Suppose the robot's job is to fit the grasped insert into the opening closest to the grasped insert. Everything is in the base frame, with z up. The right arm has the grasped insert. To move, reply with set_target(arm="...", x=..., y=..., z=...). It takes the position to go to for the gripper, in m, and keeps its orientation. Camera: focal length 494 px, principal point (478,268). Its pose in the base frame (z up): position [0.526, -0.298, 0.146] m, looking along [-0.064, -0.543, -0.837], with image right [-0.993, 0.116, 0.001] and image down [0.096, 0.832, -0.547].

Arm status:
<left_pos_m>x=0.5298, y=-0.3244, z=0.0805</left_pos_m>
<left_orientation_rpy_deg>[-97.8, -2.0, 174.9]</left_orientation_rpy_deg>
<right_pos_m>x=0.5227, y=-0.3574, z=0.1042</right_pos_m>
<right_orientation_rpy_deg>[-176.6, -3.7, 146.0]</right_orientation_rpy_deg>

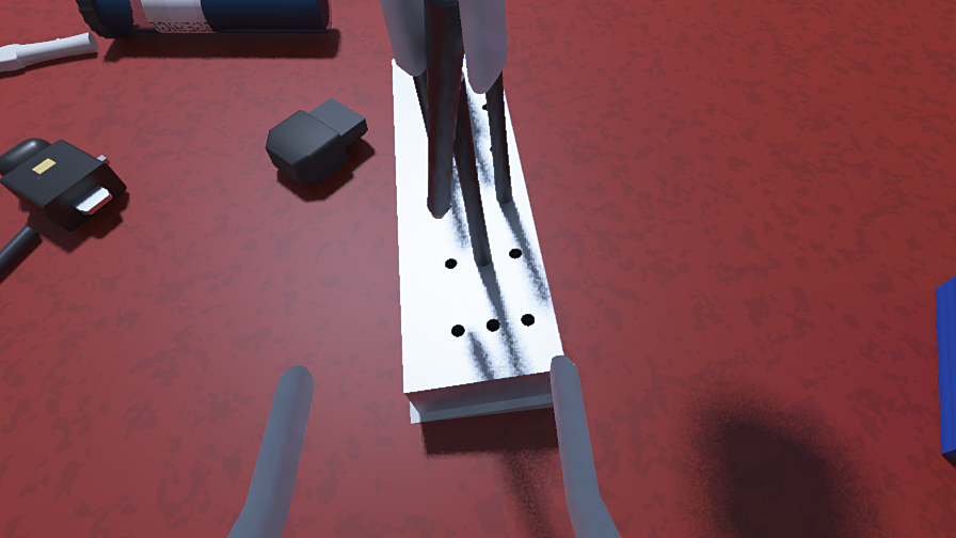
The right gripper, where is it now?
x=0.5227, y=-0.3574, z=0.1042

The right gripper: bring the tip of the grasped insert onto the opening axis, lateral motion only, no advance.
set_target(arm="right", x=0.5237, y=-0.3621, z=0.1041)
